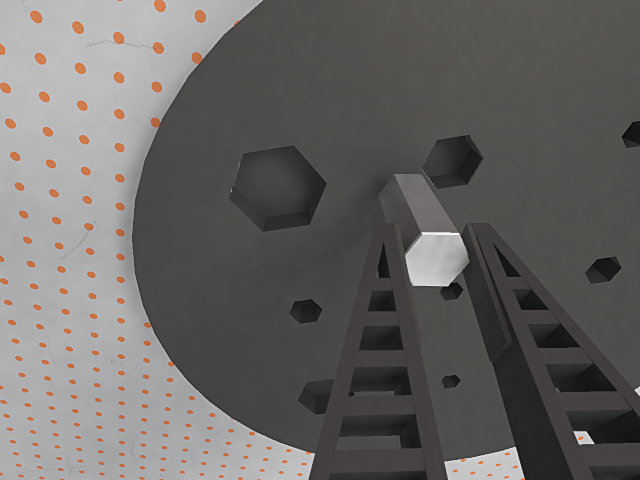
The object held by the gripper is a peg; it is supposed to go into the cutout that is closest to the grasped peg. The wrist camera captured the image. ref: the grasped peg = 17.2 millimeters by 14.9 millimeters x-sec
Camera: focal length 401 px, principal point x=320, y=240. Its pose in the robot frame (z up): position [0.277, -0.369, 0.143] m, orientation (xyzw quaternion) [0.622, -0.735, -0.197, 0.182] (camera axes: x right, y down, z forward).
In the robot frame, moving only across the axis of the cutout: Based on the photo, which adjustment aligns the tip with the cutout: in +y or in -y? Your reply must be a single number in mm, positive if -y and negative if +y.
17
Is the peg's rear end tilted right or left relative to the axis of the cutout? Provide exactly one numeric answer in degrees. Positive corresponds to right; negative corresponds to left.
-1
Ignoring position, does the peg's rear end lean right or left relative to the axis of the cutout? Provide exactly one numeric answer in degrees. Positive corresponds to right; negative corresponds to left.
-1
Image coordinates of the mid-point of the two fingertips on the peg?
x=427, y=235
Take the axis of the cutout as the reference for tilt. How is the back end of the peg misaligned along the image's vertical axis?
Tilted up
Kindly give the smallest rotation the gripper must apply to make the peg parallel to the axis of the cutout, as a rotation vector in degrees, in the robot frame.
[1, -2, 0]
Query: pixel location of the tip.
x=404, y=195
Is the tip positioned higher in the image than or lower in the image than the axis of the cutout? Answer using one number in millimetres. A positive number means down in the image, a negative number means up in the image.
8
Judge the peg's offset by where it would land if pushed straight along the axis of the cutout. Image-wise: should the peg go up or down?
Up
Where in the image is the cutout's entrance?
x=452, y=163
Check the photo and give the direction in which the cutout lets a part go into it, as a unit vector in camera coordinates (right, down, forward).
[-0.02, -0.52, 0.86]
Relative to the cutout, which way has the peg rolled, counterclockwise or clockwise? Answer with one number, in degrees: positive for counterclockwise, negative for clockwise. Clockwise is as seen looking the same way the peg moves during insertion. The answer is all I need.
-10
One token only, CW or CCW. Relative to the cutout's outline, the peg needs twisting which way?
CCW
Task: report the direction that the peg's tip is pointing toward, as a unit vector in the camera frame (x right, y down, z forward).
[0.00, -0.48, 0.88]
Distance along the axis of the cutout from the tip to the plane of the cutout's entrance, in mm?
7 mm
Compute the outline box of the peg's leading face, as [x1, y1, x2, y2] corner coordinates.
[379, 173, 429, 216]
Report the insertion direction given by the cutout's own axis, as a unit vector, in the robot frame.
[0.00, 0.00, -1.00]
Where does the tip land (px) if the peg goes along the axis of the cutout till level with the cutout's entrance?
x=400, y=186
